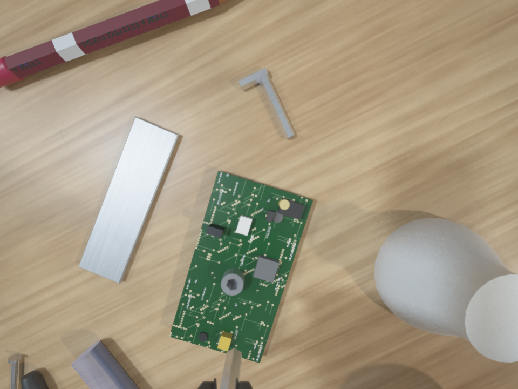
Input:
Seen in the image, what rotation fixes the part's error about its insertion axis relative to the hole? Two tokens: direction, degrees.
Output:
clockwise 17
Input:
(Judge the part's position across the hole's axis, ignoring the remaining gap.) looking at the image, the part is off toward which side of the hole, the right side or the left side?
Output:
the right side
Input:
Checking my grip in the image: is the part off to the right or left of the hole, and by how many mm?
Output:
Right, 5.9 mm
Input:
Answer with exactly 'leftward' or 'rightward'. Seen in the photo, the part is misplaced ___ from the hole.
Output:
rightward
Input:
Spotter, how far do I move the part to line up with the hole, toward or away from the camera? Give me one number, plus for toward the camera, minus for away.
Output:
+4.7 mm
